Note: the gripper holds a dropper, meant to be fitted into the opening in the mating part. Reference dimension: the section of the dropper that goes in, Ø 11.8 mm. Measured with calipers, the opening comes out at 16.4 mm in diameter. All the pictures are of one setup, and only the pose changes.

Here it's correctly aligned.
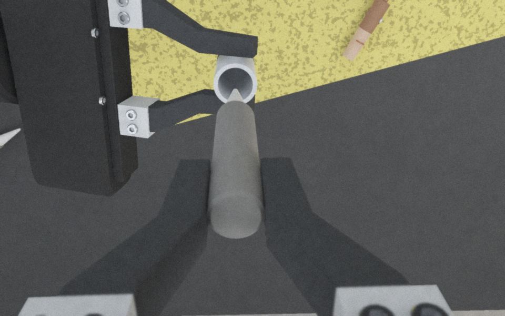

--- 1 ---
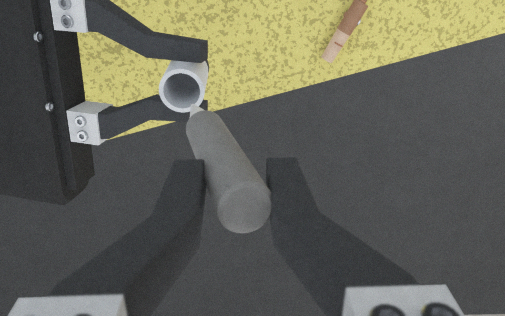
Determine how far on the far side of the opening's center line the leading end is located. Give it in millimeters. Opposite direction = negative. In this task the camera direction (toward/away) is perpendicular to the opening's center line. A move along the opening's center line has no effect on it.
+4.0

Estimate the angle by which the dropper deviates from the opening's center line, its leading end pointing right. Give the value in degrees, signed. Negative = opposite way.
-11
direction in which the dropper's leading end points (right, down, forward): [-0.26, -0.37, 0.89]

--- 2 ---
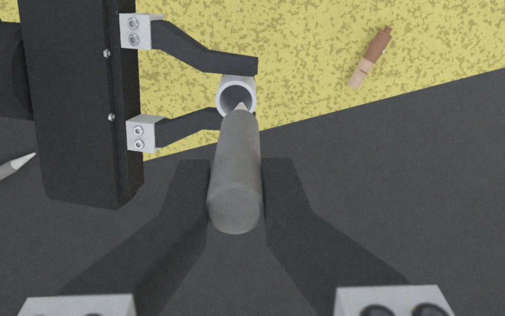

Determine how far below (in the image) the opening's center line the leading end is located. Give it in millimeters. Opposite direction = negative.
-3.0

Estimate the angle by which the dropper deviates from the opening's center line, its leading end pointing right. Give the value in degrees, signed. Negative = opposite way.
0
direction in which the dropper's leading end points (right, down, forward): [-0.01, -0.38, 0.92]

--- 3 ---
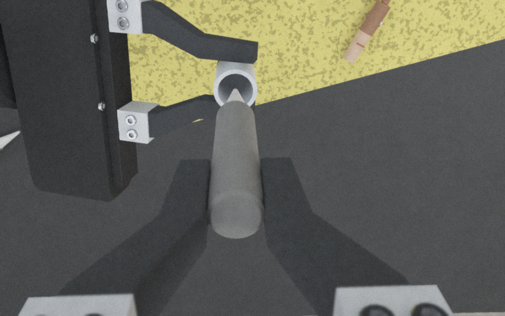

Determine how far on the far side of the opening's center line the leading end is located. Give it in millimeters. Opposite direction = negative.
-2.1

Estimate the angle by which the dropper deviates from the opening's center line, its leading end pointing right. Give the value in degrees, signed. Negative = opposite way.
0
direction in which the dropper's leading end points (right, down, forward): [-0.04, -0.46, 0.89]

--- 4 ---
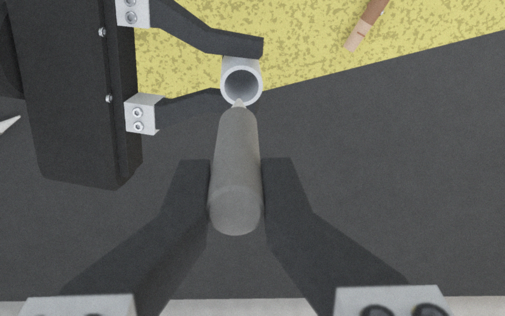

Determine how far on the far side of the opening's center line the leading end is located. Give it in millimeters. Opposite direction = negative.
+2.3

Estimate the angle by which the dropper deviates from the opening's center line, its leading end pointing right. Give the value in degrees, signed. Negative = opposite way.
+1
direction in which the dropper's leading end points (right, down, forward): [-0.02, -0.41, 0.91]

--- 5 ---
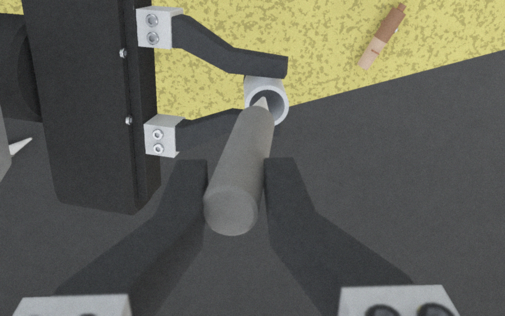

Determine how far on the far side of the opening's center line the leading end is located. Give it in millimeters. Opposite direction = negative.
-4.6

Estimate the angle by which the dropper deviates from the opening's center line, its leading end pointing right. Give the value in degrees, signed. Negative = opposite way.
+8
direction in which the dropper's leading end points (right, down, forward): [0.11, -0.41, 0.90]

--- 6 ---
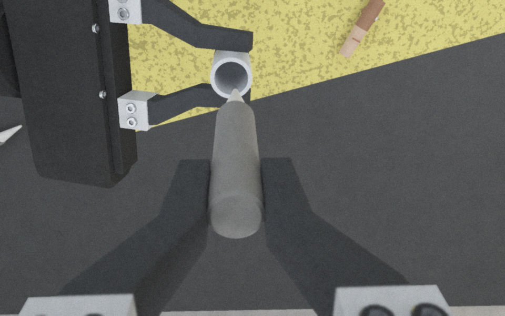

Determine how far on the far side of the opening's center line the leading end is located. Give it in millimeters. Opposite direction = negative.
+0.6

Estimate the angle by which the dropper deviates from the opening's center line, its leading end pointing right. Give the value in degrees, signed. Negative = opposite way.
0
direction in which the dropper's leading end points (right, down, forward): [-0.04, -0.46, 0.89]

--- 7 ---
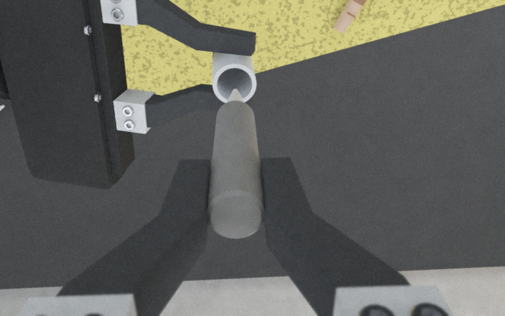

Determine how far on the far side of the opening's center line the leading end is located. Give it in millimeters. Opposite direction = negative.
-0.3

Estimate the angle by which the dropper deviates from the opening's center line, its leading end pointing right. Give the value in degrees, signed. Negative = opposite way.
+2
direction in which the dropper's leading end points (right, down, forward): [-0.04, -0.46, 0.89]
